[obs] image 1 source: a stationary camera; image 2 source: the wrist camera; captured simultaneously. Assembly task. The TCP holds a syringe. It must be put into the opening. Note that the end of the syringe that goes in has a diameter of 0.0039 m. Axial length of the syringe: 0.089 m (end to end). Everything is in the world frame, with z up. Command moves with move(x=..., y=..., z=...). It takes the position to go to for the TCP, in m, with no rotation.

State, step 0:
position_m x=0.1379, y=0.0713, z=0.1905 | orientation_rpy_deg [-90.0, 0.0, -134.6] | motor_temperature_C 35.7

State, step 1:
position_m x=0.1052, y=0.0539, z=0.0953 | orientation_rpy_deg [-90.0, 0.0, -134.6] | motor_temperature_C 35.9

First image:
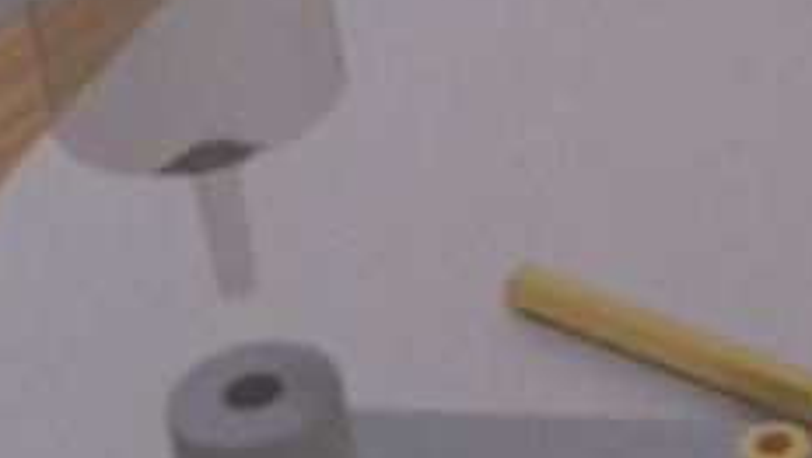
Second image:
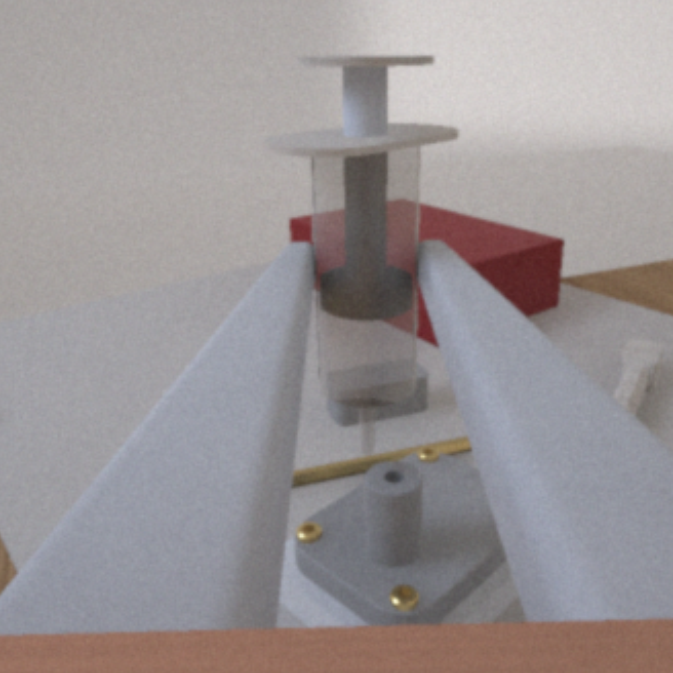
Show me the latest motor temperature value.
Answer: 35.9 C

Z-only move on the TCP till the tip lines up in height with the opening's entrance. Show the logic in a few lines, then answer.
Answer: Now at x=0.1052, y=0.0539, z=0.0953
Move by x=0.0000, y=0.0000, z=-0.0053
x: 0.1052 + 0.0000 = 0.1052
y: 0.0539 + 0.0000 = 0.0539
z: 0.0953 - 0.0053 = 0.0900
=> move(x=0.1052, y=0.0539, z=0.0900)

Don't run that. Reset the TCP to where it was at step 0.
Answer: move(x=0.1379, y=0.0713, z=0.1905)
